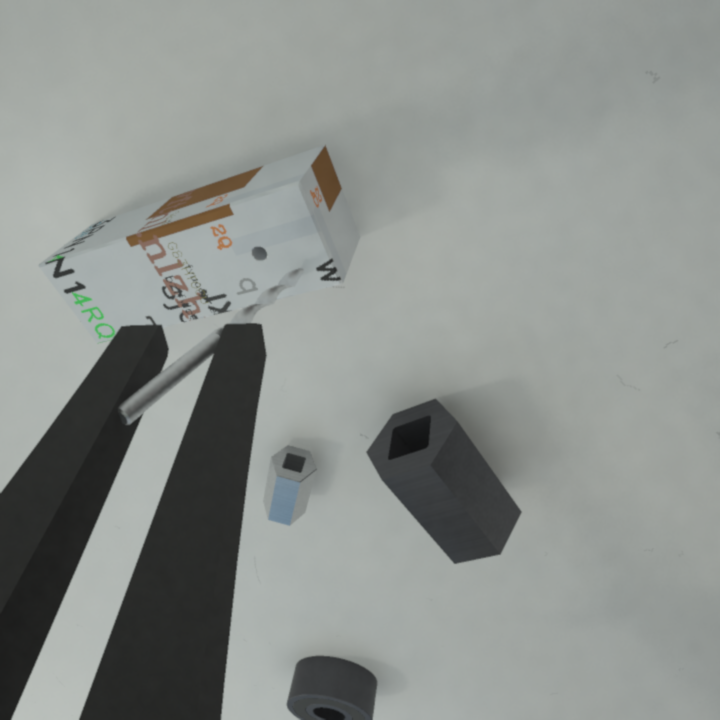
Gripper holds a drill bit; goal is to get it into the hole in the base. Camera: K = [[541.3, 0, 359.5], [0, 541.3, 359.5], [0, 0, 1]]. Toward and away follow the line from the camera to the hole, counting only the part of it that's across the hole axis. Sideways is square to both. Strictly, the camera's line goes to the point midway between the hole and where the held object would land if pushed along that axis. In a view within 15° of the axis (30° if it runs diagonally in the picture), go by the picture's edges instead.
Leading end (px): (299, 272)
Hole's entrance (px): (259, 253)
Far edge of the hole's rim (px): (256, 259)
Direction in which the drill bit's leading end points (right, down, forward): [0.46, -0.55, 0.70]

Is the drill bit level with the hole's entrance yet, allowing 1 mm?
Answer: Yes
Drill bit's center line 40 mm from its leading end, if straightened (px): (234, 400)
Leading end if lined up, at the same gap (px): (258, 255)
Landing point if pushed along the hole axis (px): (300, 270)

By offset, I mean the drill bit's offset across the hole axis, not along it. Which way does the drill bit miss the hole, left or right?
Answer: right

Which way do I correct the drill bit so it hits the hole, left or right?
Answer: left

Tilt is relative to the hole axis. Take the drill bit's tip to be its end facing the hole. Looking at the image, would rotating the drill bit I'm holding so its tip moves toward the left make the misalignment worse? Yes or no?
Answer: No

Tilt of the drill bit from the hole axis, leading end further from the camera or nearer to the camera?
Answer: Nearer

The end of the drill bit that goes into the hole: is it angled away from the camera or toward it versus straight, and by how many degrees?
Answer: Toward the camera, 9.7°
